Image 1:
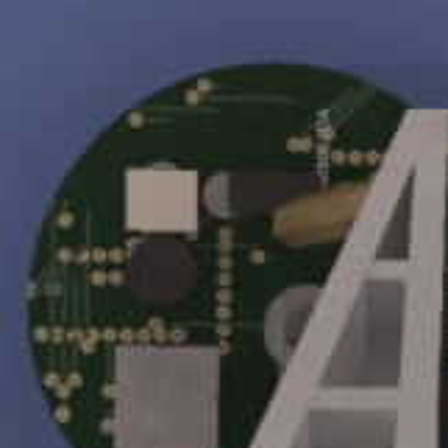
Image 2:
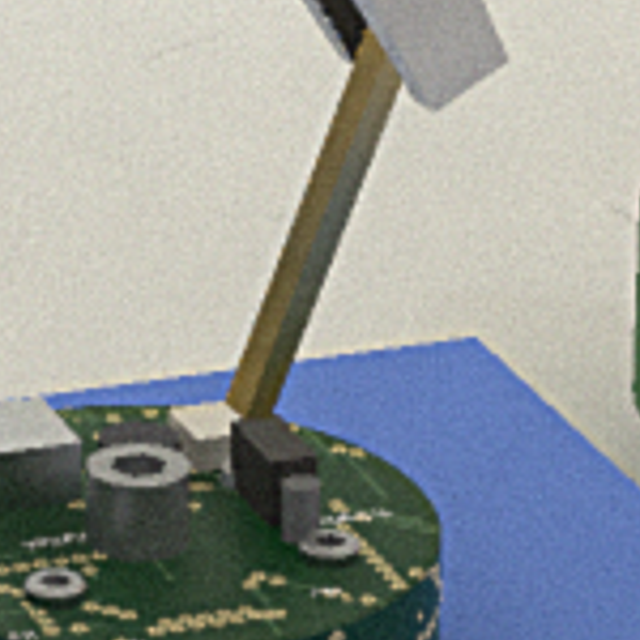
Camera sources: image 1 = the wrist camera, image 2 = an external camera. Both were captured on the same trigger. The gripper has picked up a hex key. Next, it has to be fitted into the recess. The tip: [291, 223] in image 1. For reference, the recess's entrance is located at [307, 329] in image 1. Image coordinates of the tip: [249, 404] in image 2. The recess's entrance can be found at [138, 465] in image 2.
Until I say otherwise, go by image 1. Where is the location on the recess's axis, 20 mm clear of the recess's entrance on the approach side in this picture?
[311, 346]

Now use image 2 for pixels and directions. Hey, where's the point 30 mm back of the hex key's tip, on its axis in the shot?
[356, 129]

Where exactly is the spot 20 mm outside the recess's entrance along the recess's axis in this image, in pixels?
[141, 228]

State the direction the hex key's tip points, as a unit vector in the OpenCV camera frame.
[-0.23, 0.74, 0.63]

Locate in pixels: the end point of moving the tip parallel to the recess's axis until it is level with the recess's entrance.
[248, 440]

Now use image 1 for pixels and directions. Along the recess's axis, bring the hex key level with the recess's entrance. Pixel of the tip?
[291, 223]

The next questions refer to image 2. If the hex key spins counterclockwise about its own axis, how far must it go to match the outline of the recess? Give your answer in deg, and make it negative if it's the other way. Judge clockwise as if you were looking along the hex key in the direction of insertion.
1

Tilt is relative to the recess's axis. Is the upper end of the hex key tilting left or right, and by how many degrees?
Right, 15 degrees

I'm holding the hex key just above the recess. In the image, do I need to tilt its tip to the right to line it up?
Yes

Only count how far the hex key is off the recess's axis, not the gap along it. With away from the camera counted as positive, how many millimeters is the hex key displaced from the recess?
5.1 mm

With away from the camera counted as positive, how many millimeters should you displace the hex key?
-5.1 mm

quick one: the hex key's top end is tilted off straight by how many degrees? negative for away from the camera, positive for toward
+20°

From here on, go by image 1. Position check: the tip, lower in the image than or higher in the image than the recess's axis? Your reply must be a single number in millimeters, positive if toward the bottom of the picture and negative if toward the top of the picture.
-10.0

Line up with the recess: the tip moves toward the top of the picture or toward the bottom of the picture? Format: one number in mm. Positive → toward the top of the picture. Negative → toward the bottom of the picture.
-10.0
